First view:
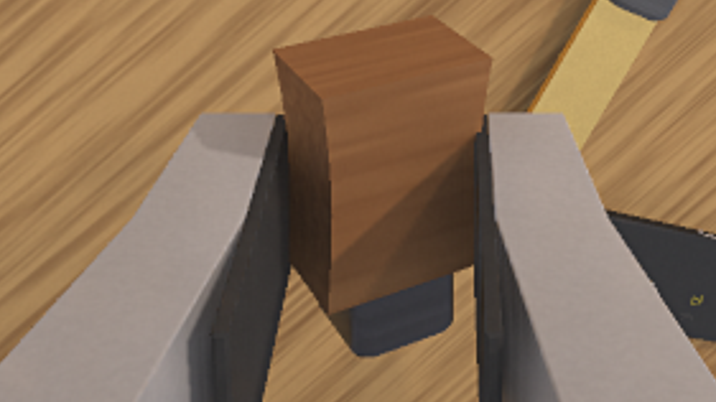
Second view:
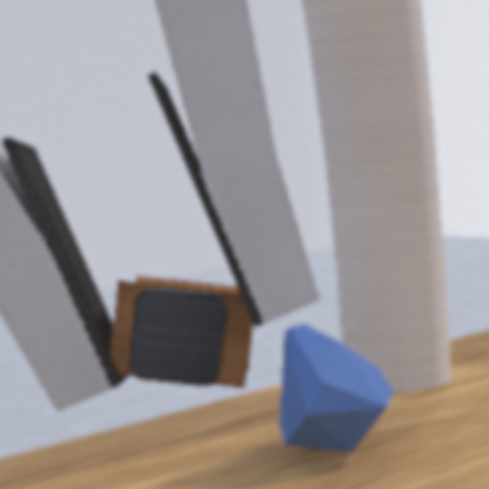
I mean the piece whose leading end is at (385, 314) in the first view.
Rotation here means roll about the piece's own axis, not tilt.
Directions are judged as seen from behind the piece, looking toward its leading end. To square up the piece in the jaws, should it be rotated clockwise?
Yes
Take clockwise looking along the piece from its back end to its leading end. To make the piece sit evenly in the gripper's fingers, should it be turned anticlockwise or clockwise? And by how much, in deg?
Clockwise, 29°
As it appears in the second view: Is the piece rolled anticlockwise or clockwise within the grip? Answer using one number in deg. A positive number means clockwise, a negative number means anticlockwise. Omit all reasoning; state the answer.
29
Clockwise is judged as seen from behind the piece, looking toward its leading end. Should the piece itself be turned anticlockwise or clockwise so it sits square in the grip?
Clockwise
